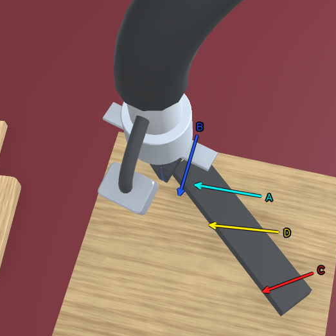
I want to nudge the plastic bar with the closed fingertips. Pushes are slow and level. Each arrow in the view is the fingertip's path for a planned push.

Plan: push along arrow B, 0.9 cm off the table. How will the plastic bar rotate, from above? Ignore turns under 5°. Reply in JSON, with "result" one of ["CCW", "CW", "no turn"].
{"result": "CCW"}
